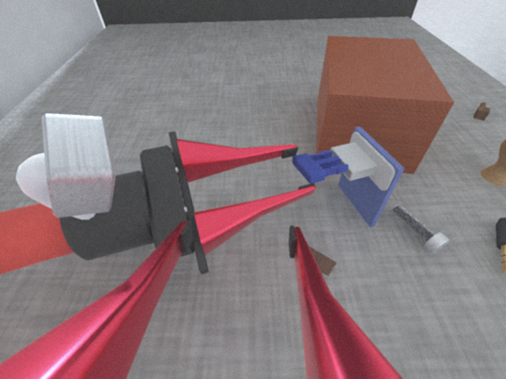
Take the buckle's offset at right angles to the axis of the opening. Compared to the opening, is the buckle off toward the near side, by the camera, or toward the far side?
Toward the near side, 5.6 mm.

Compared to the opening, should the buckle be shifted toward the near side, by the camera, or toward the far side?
Toward the far side, 5.6 mm.

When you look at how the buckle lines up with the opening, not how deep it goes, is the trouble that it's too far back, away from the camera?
No

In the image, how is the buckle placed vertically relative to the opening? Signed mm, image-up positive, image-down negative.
+3.3 mm

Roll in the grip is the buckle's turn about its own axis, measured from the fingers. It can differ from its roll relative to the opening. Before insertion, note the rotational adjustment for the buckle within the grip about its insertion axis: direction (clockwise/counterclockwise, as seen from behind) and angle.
Clockwise, 29°

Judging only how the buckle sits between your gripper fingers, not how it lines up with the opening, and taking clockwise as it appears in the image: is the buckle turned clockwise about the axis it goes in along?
No

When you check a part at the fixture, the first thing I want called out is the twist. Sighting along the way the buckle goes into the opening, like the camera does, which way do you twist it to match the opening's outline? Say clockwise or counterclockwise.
clockwise

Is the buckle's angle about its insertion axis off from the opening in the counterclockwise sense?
Yes.

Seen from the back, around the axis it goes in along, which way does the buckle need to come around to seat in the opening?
Clockwise
